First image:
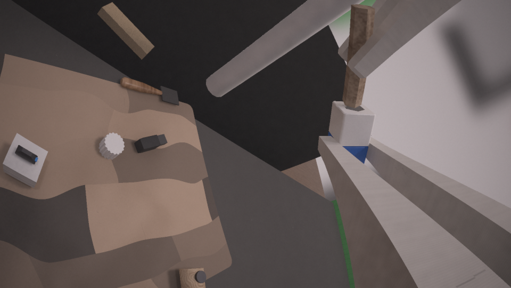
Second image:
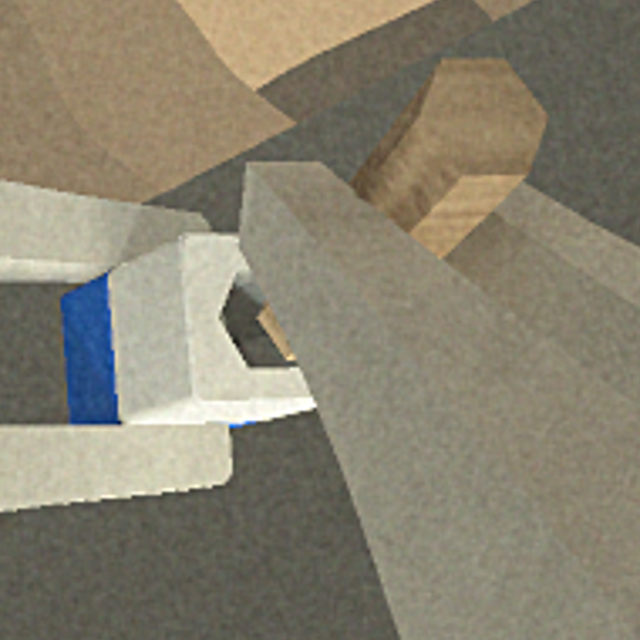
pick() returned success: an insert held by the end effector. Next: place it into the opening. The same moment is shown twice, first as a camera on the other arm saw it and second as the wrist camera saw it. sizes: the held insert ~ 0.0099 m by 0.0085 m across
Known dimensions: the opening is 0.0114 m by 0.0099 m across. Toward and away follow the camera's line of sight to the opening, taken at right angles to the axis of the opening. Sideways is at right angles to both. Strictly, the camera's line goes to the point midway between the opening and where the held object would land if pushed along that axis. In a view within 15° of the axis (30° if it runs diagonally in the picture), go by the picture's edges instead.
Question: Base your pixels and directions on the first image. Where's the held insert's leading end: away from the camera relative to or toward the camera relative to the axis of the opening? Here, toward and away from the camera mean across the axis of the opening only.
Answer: Away
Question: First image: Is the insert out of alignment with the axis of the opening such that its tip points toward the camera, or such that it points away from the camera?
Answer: Away
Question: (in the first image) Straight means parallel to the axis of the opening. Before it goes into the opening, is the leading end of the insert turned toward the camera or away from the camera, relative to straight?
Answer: away
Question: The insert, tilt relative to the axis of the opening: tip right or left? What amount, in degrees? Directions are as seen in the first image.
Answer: Left, 1°
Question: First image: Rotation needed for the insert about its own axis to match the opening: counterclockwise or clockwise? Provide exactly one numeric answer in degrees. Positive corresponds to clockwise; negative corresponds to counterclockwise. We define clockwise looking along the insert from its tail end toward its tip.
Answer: -2
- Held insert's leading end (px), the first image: (351, 102)
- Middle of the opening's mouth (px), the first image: (353, 107)
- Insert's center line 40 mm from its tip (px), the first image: (361, 22)
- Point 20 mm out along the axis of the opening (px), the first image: (359, 66)
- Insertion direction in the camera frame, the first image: [0.00, 0.88, 0.47]
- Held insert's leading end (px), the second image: (305, 315)
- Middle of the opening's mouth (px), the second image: (269, 317)
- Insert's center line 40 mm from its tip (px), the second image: (451, 155)
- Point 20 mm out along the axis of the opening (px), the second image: (390, 272)
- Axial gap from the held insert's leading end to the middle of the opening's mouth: 1.5 mm
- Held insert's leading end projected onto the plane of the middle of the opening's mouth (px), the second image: (297, 318)
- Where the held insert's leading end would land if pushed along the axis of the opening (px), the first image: (351, 105)
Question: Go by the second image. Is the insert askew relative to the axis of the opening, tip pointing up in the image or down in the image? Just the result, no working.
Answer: Down
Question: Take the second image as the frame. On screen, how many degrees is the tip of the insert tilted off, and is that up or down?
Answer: 10°, down
